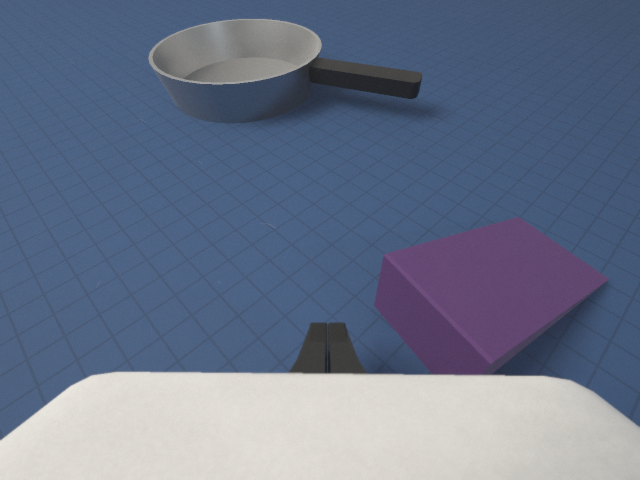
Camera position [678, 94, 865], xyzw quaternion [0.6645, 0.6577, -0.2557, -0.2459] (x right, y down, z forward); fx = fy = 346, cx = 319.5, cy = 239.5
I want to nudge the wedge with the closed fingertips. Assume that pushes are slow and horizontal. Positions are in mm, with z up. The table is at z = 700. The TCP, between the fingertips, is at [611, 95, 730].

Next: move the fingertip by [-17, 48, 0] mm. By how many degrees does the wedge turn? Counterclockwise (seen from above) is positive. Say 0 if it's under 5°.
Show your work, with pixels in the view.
The push goes from [327, 334] to [433, 297].
In the view, it goes mostly right.
The center of mass is at [479, 293]. Projected to the push's height, it's at [490, 275].
The push's line passes through the center of mass.
Pushing right, through the center of mass, slides it with almost no turn.
Answer: 0
